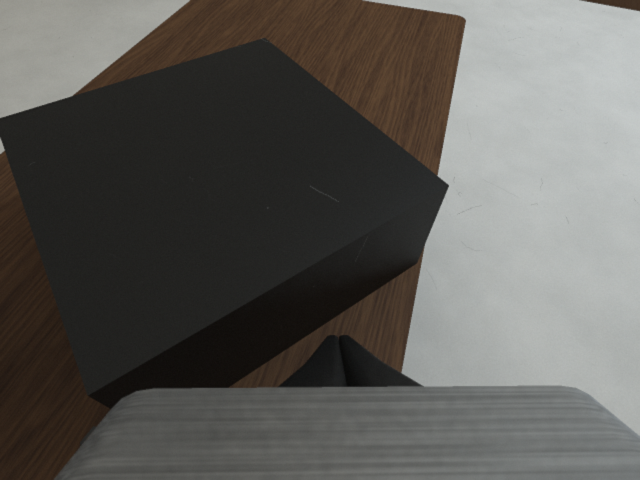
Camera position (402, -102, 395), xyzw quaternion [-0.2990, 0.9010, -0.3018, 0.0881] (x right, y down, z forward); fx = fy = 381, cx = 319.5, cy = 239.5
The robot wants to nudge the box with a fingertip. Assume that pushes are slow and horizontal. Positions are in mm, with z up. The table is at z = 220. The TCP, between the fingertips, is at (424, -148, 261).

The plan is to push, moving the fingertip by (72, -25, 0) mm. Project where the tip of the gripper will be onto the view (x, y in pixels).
(239, 214)

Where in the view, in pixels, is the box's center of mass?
(221, 196)

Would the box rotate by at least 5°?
No.

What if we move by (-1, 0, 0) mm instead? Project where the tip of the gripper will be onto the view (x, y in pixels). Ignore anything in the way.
(341, 352)

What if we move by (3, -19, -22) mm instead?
(354, 329)

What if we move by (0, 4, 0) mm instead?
(331, 359)

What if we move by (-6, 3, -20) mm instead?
(343, 382)
